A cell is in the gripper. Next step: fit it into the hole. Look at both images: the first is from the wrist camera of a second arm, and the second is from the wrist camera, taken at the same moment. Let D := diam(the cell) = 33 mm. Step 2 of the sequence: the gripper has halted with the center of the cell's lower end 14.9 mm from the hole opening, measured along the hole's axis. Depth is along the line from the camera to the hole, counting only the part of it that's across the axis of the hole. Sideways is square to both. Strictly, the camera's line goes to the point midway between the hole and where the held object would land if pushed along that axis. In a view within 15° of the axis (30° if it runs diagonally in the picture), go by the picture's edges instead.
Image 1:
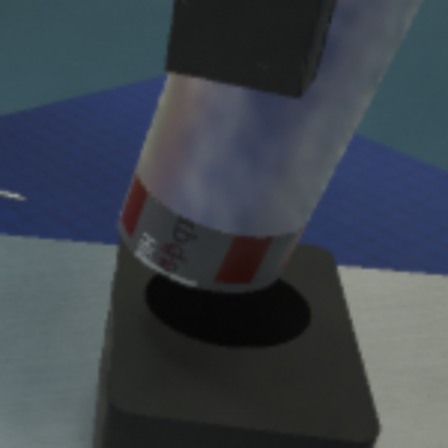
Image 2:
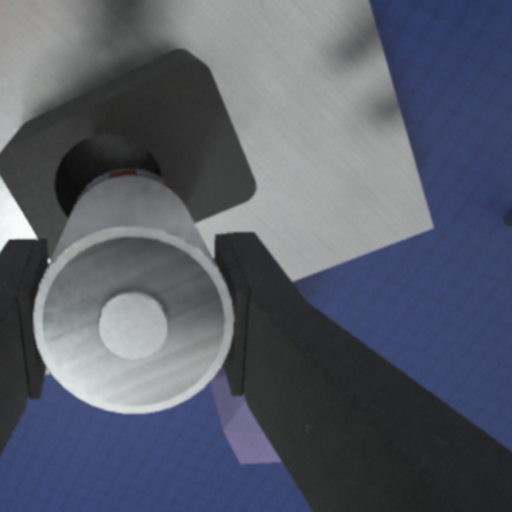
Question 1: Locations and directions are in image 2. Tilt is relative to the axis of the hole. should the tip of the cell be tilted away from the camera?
no

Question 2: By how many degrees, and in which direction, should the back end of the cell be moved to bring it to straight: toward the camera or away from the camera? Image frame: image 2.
9.9°, away from the camera

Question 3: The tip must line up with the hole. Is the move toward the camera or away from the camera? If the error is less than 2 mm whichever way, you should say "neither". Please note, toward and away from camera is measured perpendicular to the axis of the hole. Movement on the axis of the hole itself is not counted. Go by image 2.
Toward

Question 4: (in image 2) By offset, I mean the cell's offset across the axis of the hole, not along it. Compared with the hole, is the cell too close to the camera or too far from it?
Too far

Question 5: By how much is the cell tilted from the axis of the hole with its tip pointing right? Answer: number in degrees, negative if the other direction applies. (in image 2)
0.5
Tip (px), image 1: (199, 241)
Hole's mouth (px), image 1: (226, 302)
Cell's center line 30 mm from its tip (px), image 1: (260, 100)
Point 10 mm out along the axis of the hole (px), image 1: (236, 260)
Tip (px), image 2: (129, 225)
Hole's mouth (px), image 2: (108, 187)
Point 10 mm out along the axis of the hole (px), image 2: (107, 199)
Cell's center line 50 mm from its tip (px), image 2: (132, 297)
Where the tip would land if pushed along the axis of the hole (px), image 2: (129, 205)
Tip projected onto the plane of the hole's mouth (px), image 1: (185, 305)
